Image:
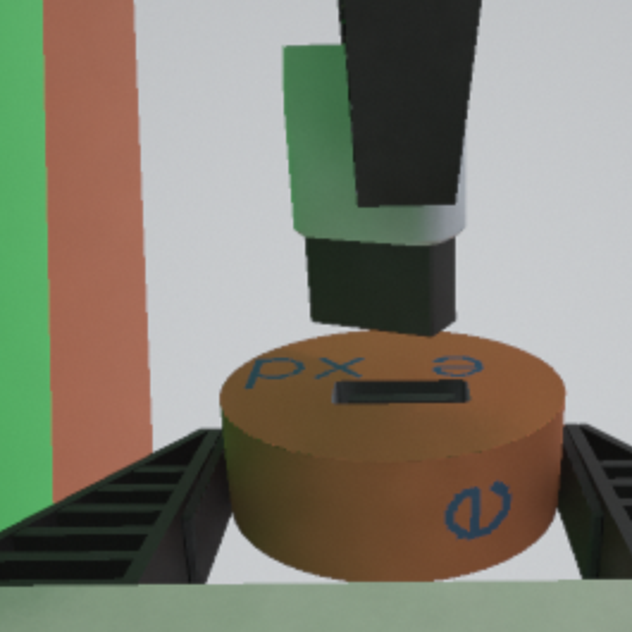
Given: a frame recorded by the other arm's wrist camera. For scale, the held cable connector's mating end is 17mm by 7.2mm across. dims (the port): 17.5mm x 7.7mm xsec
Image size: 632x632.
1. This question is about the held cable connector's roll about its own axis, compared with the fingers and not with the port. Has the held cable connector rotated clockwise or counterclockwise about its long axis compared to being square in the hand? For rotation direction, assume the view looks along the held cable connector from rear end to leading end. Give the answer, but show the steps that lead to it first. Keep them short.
Across its leading end, its midline runs from (323, 315) to (446, 329)
Square in the fingers, that would run from (313, 325) to (451, 318)
So it's rolled about 31° clockwise
Answer: Clockwise

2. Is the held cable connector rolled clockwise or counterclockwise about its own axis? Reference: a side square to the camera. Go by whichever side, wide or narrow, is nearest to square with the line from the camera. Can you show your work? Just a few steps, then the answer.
Across its leading end, its midline runs from (323, 315) to (446, 329)
Square to the camera, that would run from (313, 324) to (451, 319)
So it's rolled about 28° clockwise
Answer: Clockwise

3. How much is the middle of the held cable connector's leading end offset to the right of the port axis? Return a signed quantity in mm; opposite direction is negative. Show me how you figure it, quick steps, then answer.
Leading end at (382, 322), port at (401, 391)
Gap along the axis ≈ 9.2 mm
Pushed straight in, it lands at (384, 391)
Its miss has a component of 16.5 px left
Scale that way ≈ 7.83 px/mm
Offset = 16.5 / 7.83 = 2.1 mm
Answer: -2.1

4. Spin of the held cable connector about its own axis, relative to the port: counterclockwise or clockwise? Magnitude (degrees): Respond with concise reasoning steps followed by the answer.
Across its leading end, its midline runs from (323, 315) to (446, 329)
Matched to the port, that would run from (314, 324) to (451, 320)
So it's rolled about 27° clockwise
Answer: 27 degrees clockwise
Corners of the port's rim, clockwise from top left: (334, 381), (467, 379), (471, 402), (330, 404)
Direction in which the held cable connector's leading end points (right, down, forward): [0.03, 0.90, 0.43]
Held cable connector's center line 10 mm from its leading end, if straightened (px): (381, 240)
